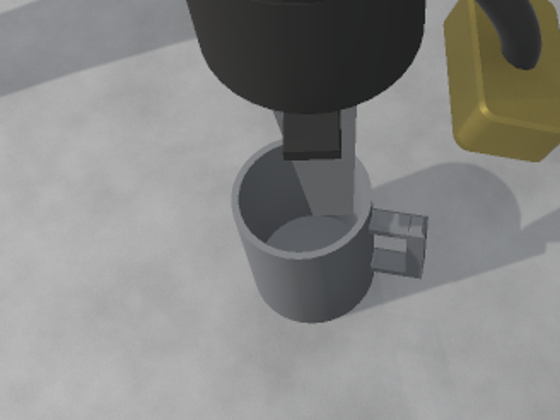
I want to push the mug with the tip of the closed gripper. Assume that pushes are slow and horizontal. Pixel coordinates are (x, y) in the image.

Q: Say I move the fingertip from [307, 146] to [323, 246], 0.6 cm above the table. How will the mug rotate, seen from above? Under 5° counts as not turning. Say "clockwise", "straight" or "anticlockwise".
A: straight
